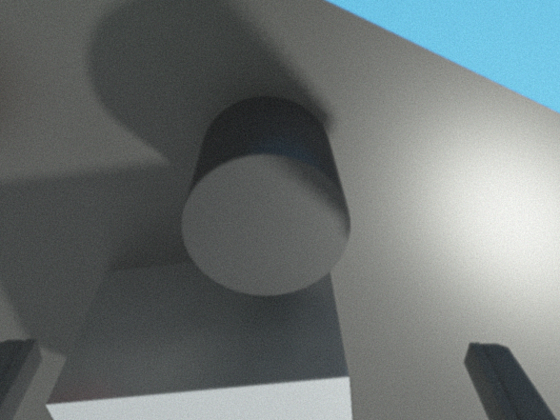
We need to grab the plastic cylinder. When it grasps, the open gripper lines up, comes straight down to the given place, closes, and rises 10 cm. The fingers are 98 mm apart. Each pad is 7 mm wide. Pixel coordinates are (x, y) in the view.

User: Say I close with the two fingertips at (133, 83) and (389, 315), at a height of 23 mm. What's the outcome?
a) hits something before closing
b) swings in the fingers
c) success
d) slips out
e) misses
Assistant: c
